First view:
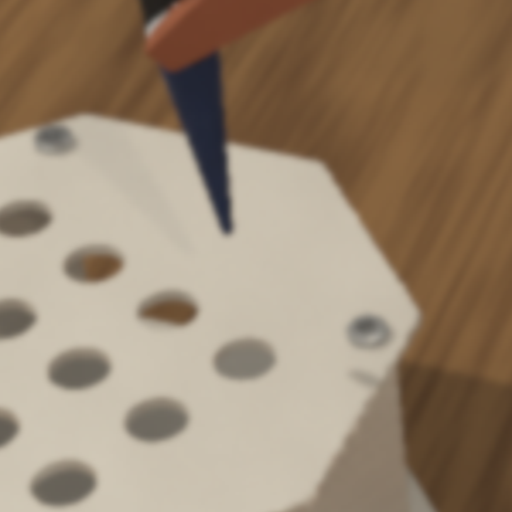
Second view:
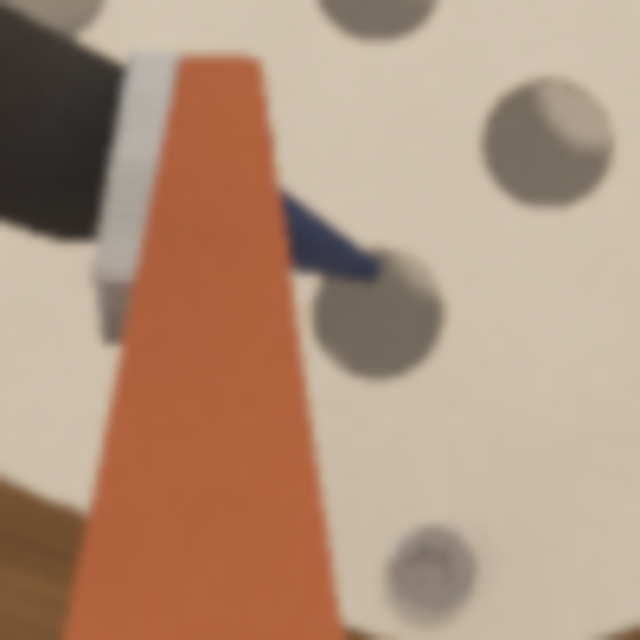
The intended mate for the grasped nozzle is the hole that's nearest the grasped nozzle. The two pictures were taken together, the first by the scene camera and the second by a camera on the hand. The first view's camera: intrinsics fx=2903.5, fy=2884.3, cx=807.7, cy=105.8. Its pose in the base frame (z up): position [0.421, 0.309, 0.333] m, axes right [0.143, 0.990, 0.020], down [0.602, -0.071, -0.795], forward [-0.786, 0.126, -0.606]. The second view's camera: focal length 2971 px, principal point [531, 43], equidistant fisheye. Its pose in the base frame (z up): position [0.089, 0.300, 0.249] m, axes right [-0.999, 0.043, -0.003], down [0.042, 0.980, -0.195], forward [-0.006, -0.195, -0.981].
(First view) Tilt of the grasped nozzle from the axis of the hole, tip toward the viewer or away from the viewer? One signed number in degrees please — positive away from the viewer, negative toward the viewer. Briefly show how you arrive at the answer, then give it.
If it were straight, the grasped nozzle would be seen about 51° from end-on
It's seen about 36° from end-on
Its top leans 51 - 36 = 15° toward the viewer, so its tip points away from the viewer
Answer: 15

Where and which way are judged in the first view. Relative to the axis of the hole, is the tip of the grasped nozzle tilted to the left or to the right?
Right
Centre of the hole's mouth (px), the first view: [244, 359]
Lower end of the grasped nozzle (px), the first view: [227, 230]
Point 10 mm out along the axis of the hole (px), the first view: [238, 307]
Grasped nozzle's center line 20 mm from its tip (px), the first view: [208, 146]
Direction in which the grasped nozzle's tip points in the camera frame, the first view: [-0.03, 0.61, 0.79]
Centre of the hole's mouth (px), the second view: [377, 313]
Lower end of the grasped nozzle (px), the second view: [368, 269]
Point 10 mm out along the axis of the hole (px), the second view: [369, 297]
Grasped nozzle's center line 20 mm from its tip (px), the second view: [254, 222]
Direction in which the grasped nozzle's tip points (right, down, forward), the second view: [0.26, 0.20, 0.94]
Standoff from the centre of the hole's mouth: 23.9 mm
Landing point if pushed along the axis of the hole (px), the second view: [388, 311]
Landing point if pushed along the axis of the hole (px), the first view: [243, 355]

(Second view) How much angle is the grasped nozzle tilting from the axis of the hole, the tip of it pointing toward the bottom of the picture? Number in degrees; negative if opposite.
1

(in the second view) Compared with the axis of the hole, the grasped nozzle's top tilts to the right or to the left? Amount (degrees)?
Left, 15°

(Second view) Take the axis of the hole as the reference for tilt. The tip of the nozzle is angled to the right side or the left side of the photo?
It is angled to the right side.
